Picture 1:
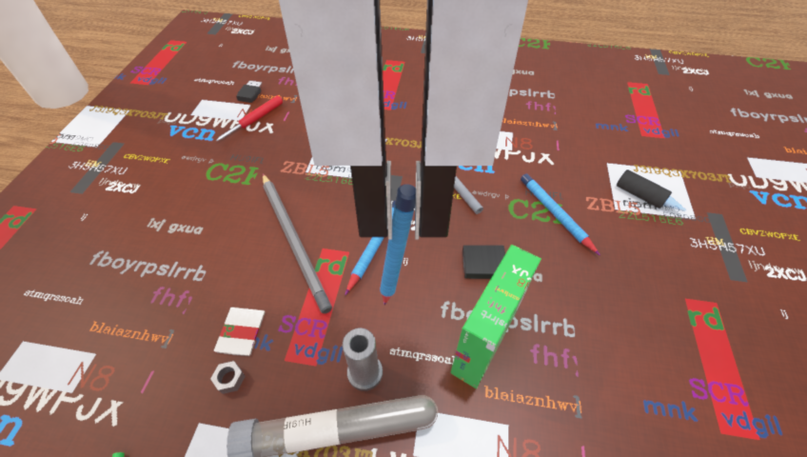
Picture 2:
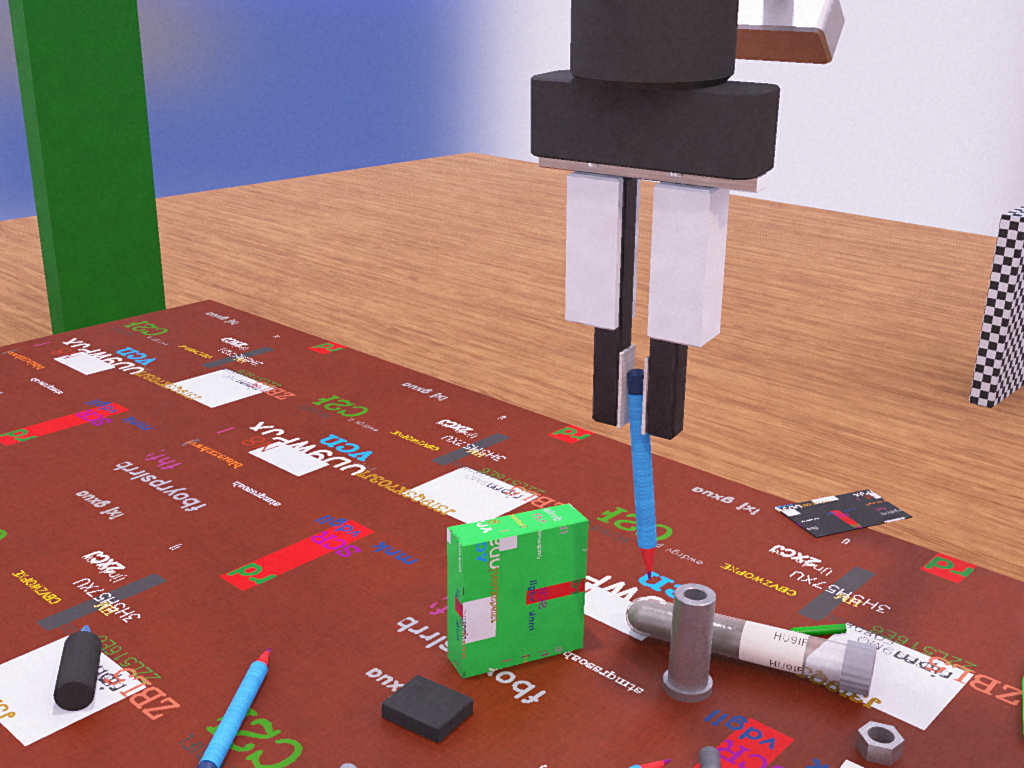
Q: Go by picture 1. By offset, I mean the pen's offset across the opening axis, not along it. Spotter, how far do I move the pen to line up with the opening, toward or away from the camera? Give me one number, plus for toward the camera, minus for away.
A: +15.2 mm
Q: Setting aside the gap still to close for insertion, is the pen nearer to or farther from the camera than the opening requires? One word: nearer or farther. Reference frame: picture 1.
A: farther
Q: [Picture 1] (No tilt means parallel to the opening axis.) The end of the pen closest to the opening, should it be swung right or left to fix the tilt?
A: It should be swung right.
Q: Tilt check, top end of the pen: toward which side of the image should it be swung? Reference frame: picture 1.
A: Left
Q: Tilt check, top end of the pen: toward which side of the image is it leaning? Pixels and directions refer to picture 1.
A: Right
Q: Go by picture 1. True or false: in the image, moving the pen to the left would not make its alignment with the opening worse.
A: True
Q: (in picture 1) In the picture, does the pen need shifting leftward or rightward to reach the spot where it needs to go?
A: It needs shifting leftward.
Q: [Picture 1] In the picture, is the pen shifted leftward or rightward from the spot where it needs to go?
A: It's shifted rightward.
